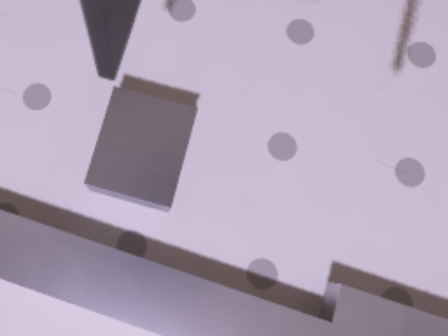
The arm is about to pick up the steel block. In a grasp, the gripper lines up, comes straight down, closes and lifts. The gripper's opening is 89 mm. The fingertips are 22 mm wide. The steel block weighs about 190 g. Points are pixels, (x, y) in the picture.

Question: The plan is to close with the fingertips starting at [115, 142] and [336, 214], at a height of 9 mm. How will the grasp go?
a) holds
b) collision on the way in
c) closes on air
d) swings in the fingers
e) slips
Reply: b
